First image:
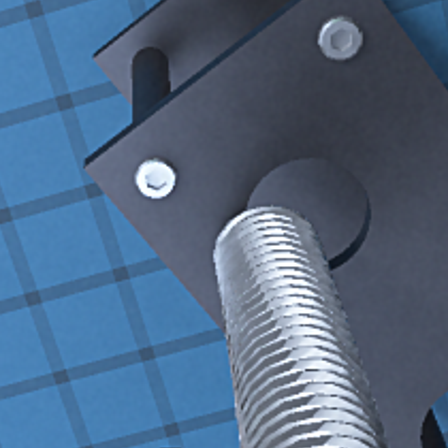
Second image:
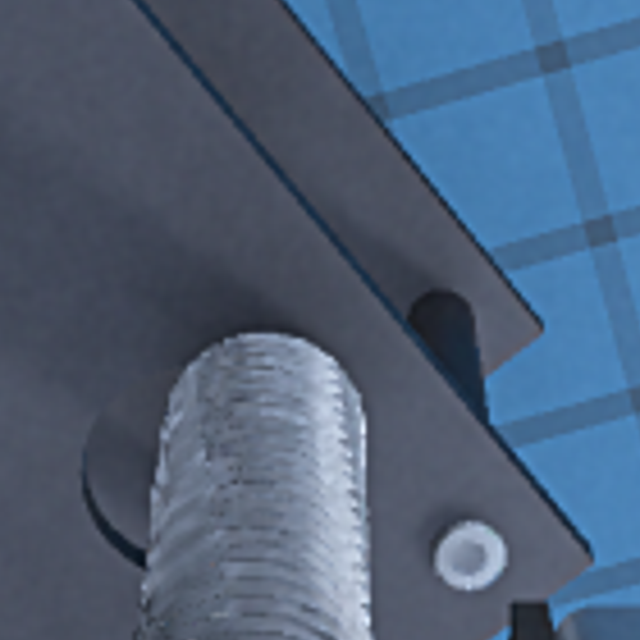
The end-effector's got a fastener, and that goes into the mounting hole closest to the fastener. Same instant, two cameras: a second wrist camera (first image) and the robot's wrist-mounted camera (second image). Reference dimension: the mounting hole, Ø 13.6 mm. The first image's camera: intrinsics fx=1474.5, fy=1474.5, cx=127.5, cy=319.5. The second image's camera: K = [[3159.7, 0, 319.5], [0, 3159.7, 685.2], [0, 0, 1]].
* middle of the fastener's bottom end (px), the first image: (268, 254)
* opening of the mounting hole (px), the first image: (308, 218)
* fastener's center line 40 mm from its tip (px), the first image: (309, 431)
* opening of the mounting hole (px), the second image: (193, 475)
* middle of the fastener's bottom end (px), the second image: (264, 423)
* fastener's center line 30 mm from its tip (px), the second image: (254, 617)
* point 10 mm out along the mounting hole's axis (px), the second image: (187, 535)
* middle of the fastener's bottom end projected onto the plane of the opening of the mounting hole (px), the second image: (264, 416)
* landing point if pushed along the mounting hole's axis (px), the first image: (267, 250)
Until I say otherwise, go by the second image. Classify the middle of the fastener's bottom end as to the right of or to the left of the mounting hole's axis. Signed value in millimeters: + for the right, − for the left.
3.9
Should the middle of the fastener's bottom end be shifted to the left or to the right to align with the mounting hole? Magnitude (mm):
left, 3.9 mm
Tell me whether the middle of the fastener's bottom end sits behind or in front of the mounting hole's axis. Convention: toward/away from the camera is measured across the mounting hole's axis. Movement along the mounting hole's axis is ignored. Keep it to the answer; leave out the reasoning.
in front
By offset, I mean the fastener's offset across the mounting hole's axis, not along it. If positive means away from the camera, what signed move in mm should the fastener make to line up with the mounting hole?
+4.1 mm
